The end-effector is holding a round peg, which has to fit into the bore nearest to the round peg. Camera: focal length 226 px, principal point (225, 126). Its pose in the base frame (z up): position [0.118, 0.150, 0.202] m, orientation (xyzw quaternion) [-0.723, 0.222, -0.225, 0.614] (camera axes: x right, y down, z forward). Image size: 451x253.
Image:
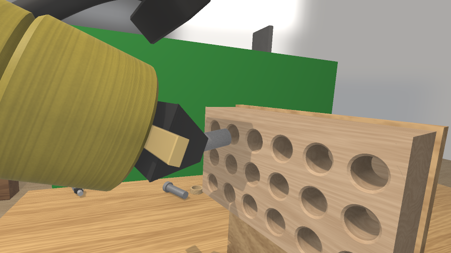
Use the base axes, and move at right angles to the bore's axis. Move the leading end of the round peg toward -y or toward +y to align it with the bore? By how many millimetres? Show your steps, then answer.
Move toward the bottom of the picture ≈ -1.0 mm, along [0.00, -0.23, -0.97]
Move away from the viewer ≈ -0.4 mm, along [0.00, 0.97, -0.23]
y: -1.0 × -0.23 + -0.4 × 0.97 = -0.2 mm
Final answer: -y, 0.2 mm
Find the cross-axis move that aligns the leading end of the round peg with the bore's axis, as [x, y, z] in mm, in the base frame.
[0.0, -0.2, 1.1]
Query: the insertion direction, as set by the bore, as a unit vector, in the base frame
[1.00, 0.00, 0.00]
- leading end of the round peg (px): (226, 136)
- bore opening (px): (231, 135)
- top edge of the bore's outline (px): (231, 125)
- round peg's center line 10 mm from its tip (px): (216, 139)
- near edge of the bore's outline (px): (238, 134)
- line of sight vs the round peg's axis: 55 degrees
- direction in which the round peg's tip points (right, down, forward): [0.80, -0.16, 0.58]
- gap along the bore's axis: 5.8 mm
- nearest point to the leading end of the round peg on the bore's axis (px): (226, 135)
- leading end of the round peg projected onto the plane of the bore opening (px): (231, 136)
